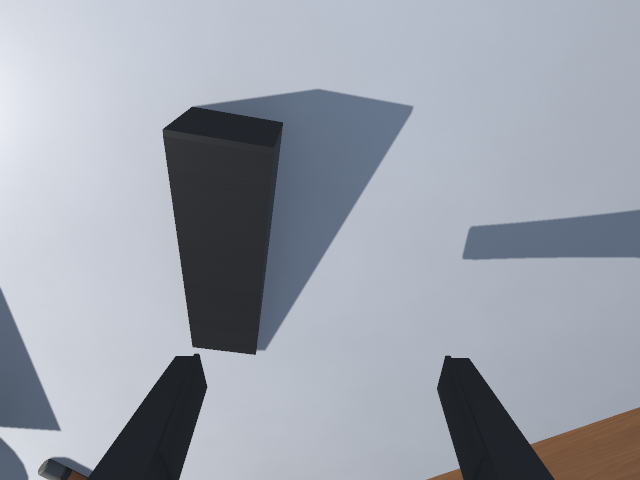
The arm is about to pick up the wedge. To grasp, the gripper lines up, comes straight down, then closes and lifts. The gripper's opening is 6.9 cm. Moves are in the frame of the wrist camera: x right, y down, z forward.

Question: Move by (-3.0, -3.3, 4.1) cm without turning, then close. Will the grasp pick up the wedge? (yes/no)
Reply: yes

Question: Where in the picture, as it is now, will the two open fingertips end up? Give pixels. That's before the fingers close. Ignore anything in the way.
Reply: (159, 253) and (331, 254)

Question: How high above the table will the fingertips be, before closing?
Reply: 0.8 cm
